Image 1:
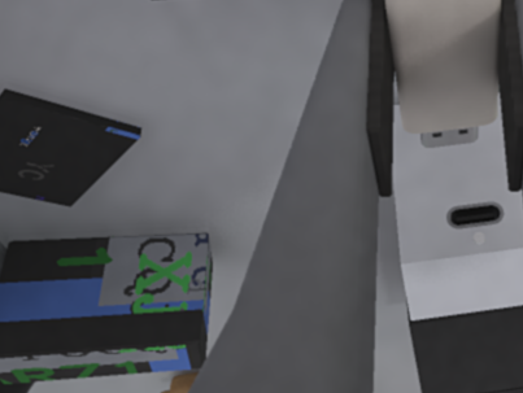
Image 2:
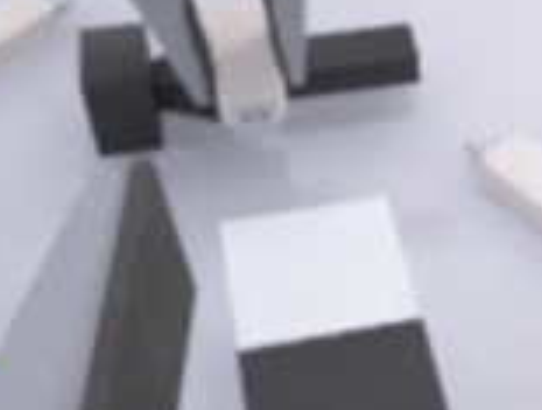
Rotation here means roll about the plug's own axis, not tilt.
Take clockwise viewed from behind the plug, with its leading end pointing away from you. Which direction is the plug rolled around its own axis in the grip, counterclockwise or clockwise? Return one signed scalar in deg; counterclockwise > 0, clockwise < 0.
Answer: 5.4
